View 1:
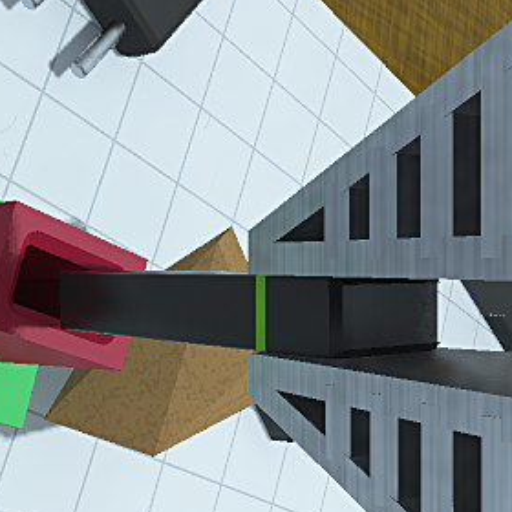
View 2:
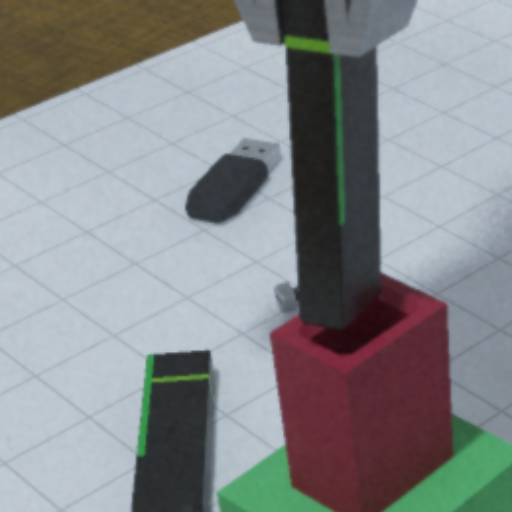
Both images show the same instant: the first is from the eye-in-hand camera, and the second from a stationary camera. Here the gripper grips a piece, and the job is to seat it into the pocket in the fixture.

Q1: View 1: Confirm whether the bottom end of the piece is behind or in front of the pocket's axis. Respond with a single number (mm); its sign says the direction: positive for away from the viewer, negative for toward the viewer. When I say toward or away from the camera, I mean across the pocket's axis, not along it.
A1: 3.5
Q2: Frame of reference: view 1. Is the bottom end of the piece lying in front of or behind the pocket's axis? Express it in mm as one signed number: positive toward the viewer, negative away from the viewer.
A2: -3.5
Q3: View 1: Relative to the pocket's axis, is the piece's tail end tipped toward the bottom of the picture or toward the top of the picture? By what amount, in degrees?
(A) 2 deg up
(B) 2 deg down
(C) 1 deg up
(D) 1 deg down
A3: B
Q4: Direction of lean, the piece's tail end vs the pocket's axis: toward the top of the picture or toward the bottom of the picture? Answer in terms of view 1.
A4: Down
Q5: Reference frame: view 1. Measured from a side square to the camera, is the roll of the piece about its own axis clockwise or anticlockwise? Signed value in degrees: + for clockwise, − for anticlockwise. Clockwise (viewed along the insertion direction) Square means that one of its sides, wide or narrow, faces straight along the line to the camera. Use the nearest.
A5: -5
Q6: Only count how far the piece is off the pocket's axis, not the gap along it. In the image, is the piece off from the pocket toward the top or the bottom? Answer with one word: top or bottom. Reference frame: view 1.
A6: bottom
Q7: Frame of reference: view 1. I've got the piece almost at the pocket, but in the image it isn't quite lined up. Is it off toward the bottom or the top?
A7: bottom
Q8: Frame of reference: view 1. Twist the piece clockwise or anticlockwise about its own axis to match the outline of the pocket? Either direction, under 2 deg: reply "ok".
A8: Clockwise
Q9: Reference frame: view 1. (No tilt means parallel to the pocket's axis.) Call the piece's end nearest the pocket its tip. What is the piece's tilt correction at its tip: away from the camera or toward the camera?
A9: The tip needs 10° toward the camera.
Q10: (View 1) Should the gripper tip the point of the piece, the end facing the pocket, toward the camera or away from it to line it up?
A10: Toward the camera
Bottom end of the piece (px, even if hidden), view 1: (105, 298)
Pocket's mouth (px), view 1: (71, 289)
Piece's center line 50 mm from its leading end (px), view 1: (337, 311)
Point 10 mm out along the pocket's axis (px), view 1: (116, 289)
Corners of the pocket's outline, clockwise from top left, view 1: (34, 242), (119, 278), (106, 333), (18, 302)
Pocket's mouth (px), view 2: (359, 318)
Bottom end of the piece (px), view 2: (341, 311)
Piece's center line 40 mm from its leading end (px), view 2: (333, 73)
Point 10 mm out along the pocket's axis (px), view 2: (354, 268)
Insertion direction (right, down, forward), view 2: [0.02, 0.73, 0.68]
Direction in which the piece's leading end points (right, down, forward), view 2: [-0.02, 0.83, 0.55]
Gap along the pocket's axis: 3.4 mm
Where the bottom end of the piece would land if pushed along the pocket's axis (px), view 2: (343, 327)
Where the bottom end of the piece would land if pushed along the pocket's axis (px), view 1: (90, 298)
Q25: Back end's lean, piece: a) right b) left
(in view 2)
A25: a
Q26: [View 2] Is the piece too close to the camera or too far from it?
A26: Too close
